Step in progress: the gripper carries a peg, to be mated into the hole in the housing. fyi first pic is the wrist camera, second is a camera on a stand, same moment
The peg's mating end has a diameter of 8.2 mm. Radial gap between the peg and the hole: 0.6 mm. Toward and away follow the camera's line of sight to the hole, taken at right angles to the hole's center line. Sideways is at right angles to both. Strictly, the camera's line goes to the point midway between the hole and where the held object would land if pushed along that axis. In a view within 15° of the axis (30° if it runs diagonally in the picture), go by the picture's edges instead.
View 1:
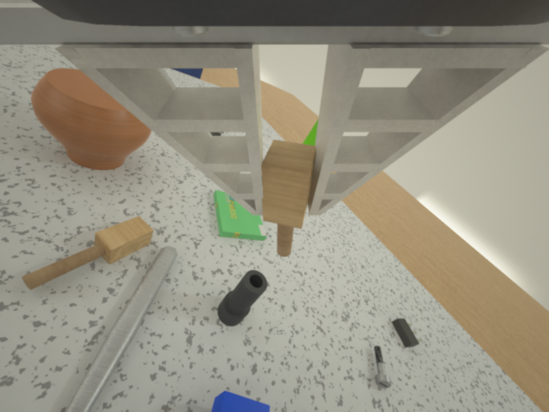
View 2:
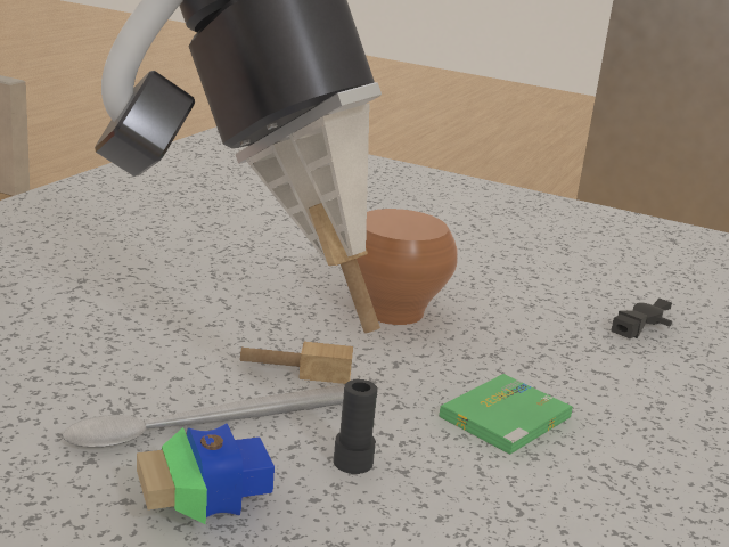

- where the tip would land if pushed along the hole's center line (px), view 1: [259, 279]
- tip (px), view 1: [284, 250]
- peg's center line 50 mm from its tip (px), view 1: [288, 187]
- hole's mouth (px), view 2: [361, 386]
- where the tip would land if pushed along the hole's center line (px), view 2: [366, 388]
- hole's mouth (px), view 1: [256, 281]
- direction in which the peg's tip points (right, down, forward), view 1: [0.00, 0.65, 0.76]
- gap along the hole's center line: 31.8 mm
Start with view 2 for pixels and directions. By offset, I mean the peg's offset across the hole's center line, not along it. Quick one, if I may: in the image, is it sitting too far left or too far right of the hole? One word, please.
right
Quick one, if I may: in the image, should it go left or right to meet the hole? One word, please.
left
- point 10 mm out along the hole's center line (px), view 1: [263, 272]
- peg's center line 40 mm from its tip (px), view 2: [344, 251]
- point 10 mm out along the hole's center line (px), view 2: [362, 369]
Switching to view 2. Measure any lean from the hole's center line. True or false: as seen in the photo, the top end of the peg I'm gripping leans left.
True
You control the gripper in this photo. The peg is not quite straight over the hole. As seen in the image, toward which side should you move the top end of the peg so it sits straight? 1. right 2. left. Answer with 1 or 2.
1
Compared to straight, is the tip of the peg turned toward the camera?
Yes
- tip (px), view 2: [372, 330]
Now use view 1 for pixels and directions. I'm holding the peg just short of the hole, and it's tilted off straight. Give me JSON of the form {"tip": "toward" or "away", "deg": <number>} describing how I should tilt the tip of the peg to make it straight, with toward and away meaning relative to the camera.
{"tip": "toward", "deg": 25.9}
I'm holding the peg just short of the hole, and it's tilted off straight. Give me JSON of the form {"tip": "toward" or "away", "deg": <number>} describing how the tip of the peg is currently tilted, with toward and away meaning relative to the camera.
{"tip": "away", "deg": 25.9}
